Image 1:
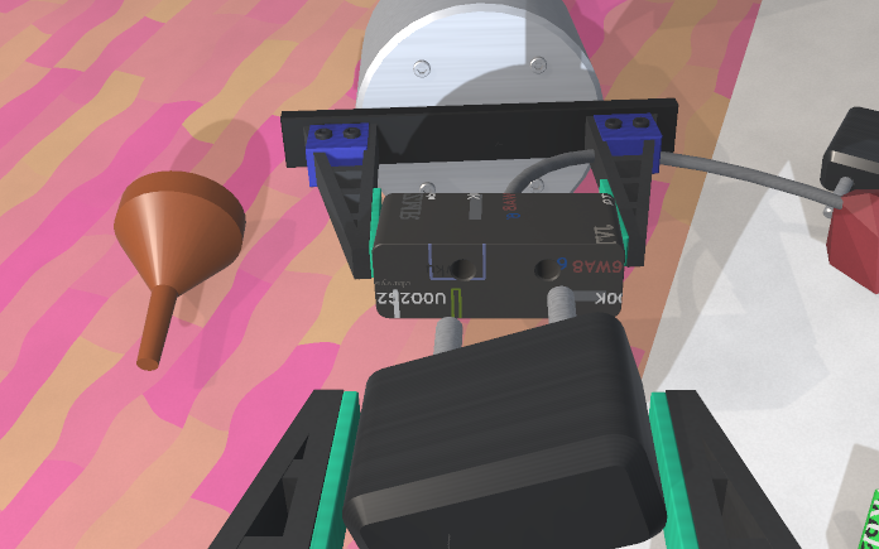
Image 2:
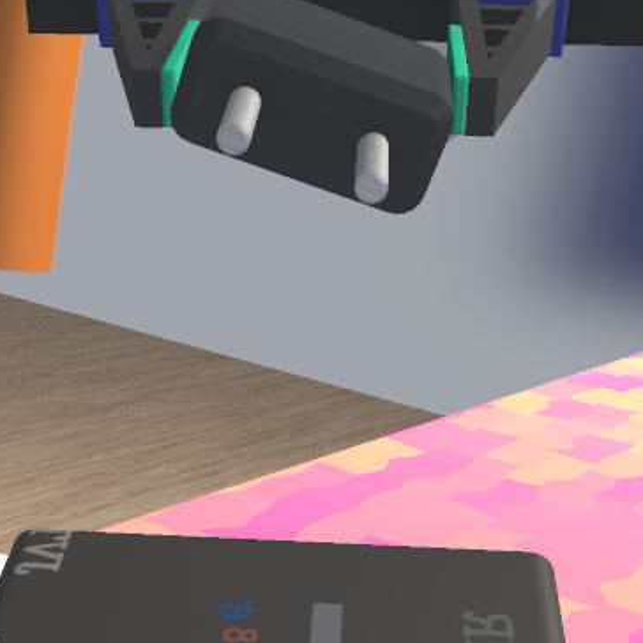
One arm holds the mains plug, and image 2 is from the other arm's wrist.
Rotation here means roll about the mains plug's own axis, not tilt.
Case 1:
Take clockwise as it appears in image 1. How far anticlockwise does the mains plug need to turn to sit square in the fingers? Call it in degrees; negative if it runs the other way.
-18
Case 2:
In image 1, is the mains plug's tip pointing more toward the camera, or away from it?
away
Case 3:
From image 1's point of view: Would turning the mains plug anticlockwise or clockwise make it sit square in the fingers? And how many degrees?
18 degrees clockwise
